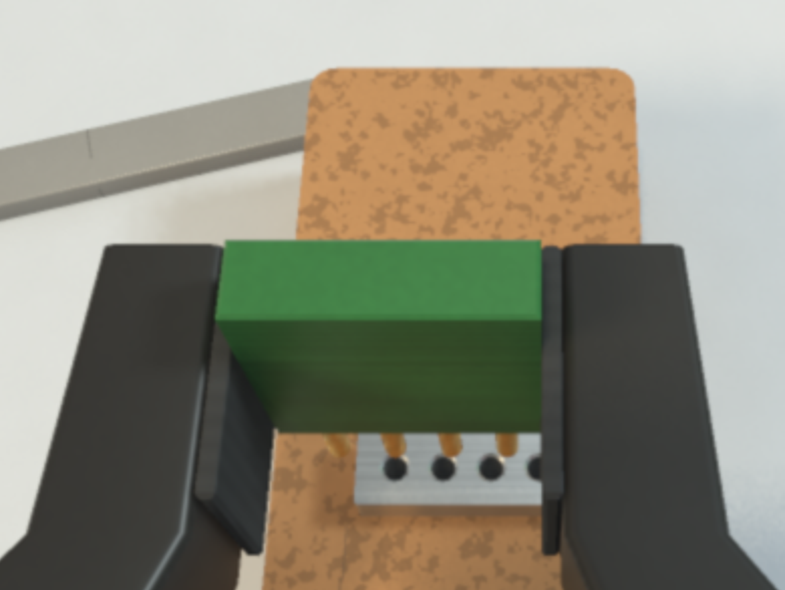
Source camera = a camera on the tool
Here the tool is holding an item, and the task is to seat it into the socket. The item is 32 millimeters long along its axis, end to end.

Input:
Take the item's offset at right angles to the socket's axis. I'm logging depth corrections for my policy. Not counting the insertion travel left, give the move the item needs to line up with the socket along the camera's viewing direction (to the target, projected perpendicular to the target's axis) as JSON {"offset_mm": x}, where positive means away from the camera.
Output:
{"offset_mm": 3}

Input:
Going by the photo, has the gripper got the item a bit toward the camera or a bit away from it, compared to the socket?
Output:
A bit toward the camera, 3 mm.

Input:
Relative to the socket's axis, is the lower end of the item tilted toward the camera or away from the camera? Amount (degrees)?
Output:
0.0°

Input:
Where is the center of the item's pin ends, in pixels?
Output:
(423, 447)

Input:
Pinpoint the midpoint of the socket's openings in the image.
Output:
(467, 467)

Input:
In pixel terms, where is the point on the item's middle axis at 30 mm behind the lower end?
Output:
(384, 294)

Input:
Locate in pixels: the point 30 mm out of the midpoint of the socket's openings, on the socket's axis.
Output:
(446, 346)

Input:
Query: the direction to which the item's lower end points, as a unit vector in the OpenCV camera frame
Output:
[0.00, 0.40, 0.91]

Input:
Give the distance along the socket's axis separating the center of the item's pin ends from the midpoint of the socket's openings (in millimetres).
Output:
17 mm

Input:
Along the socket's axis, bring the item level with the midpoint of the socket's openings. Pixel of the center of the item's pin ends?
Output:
(438, 503)

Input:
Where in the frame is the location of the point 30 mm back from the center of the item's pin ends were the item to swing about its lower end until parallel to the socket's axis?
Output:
(384, 294)
